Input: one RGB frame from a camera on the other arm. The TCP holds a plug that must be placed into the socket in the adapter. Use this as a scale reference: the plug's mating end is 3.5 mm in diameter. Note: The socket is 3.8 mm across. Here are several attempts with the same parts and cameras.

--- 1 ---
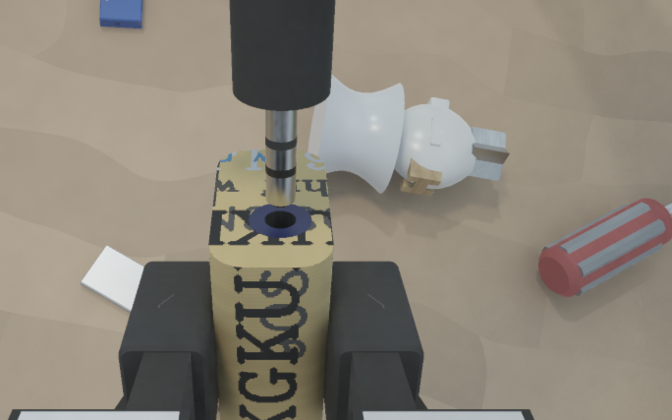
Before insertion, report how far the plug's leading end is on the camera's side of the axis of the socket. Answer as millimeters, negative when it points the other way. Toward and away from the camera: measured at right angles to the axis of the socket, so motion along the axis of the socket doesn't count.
0
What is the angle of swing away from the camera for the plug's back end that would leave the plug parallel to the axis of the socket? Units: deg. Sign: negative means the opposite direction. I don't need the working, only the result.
0.0
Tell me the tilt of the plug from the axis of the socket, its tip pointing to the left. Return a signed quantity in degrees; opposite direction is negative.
0.0
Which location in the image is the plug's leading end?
[280, 202]
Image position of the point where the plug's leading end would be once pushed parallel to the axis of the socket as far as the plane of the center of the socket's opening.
[280, 219]

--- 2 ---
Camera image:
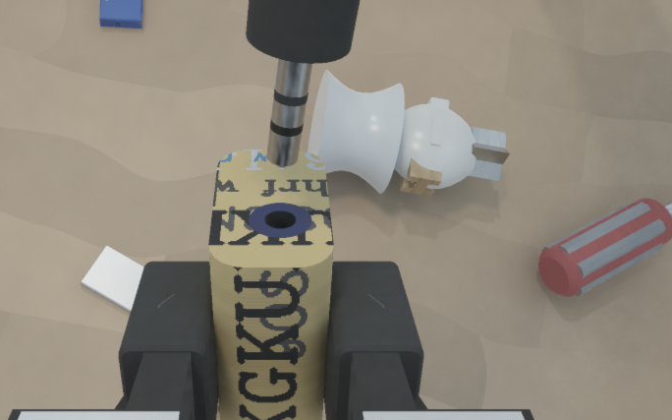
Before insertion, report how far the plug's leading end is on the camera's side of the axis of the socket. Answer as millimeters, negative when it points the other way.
2
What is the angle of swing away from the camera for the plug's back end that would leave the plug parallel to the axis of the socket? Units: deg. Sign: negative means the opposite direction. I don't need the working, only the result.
2.9
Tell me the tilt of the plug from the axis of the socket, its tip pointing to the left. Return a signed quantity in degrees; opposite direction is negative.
6.4
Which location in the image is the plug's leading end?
[281, 161]
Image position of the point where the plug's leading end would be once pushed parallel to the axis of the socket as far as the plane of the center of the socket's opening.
[280, 227]

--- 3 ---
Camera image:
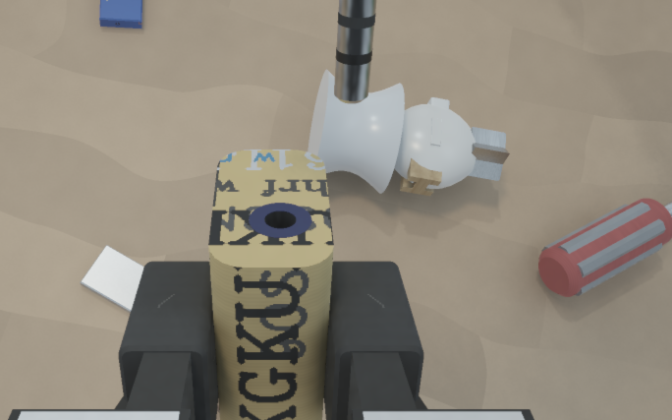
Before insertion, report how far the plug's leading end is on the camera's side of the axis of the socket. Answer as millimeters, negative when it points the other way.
3
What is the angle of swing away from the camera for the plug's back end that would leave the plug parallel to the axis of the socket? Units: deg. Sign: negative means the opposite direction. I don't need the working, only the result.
0.0
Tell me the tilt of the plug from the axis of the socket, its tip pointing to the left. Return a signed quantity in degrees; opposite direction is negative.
0.0
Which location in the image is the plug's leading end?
[350, 98]
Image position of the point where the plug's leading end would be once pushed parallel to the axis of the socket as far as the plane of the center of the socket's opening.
[340, 237]

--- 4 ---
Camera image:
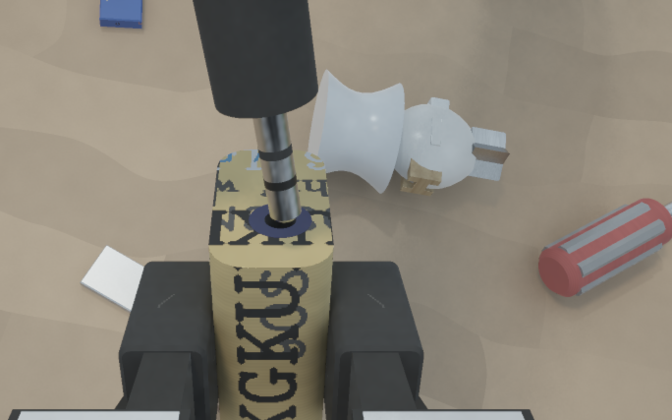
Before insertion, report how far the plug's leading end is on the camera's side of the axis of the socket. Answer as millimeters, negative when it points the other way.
6
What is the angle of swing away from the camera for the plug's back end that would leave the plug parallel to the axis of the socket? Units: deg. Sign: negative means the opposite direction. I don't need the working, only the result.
-2.4
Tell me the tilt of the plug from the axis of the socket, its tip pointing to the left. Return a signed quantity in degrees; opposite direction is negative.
-8.9
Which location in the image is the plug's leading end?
[286, 216]
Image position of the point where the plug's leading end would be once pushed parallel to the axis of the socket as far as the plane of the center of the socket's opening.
[285, 248]
